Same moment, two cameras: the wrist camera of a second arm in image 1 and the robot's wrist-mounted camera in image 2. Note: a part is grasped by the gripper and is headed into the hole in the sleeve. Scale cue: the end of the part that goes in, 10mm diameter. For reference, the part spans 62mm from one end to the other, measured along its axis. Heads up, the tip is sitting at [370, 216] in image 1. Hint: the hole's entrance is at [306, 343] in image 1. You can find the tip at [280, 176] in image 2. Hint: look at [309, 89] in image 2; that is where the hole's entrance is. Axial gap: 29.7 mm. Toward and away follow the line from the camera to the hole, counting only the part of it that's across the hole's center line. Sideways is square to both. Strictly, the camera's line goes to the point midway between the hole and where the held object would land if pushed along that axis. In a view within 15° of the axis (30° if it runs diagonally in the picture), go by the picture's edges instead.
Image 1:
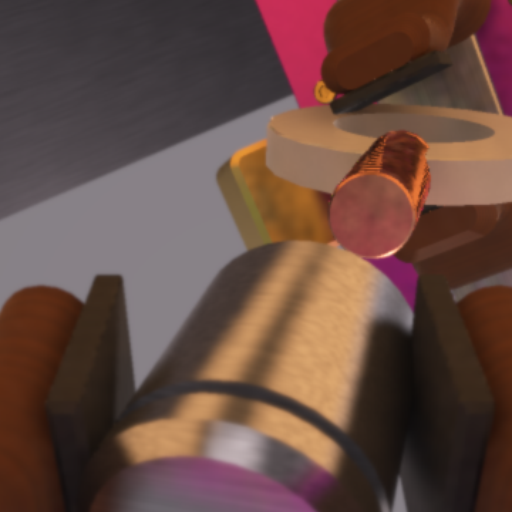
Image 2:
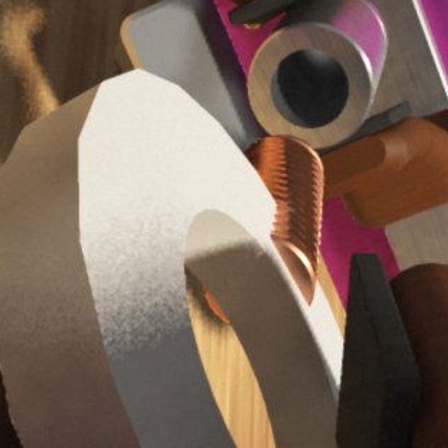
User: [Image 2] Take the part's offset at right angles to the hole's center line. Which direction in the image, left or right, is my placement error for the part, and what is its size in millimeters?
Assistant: Right, 1 mm

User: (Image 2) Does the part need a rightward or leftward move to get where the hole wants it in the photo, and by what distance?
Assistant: Leftward, 1 mm

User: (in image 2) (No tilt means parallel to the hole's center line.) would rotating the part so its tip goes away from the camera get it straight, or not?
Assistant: no

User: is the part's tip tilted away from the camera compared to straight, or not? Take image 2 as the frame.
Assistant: yes

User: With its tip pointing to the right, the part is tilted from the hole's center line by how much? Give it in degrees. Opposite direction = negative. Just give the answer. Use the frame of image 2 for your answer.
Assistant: -5.0

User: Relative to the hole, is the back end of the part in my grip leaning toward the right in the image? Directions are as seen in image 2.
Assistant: Yes

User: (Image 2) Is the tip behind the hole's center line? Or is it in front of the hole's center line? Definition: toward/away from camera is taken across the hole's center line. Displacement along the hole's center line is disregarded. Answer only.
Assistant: In front

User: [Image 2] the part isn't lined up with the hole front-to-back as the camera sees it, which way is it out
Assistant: forward, toward the camera

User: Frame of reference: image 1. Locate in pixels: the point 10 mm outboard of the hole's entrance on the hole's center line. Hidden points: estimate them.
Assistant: [330, 286]

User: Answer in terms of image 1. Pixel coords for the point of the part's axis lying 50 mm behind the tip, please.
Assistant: [417, 135]

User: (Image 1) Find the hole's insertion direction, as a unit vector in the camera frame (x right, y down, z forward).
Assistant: [-0.25, 0.55, -0.80]

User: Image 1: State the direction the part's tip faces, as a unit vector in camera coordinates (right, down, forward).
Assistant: [-0.26, 0.44, -0.86]

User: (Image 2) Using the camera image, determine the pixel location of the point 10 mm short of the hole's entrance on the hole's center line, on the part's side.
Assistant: [296, 114]

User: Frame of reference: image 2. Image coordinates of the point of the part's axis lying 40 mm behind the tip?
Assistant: [239, 383]

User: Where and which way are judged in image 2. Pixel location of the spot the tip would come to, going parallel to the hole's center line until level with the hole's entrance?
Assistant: [320, 90]

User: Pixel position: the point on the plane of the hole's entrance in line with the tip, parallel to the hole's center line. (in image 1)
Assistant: [315, 359]
